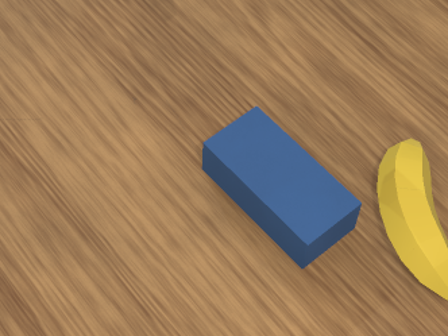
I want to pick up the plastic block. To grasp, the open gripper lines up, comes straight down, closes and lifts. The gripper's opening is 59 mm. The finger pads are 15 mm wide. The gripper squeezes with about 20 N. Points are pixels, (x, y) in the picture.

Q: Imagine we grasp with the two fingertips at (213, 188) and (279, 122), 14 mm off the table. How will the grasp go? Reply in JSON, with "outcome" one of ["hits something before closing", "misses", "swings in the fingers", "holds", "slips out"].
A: {"outcome": "holds"}
